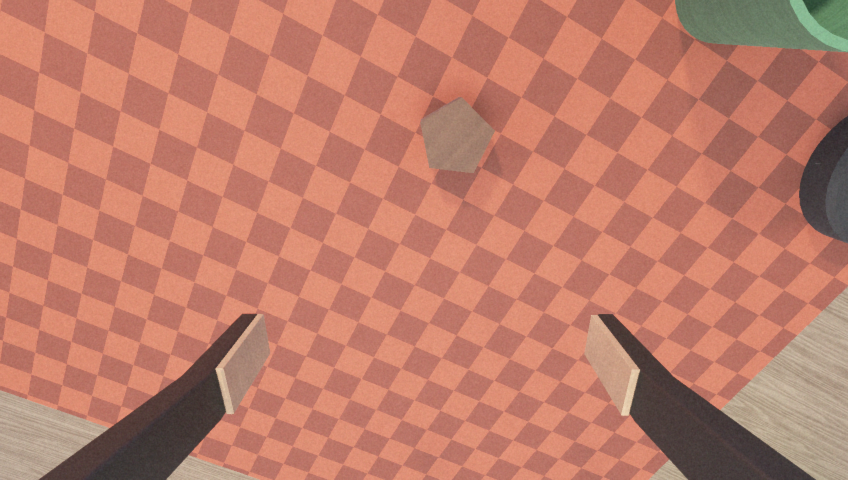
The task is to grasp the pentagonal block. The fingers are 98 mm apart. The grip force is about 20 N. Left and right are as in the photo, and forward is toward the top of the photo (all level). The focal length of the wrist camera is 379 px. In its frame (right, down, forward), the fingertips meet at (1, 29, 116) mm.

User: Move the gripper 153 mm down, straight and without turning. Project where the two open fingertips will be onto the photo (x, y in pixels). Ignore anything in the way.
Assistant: (355, 202) and (498, 202)

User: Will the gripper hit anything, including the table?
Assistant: Yes

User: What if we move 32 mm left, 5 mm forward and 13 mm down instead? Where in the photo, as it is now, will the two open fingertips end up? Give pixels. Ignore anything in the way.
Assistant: (184, 298) and (478, 298)

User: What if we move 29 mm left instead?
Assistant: (173, 333) and (491, 333)

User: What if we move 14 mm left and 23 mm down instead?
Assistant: (255, 296) and (524, 296)

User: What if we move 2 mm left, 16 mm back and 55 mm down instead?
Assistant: (314, 291) and (528, 291)

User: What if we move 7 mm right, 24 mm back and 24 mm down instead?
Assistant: (319, 349) and (571, 350)

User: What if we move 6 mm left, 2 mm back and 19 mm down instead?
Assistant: (273, 305) and (547, 306)
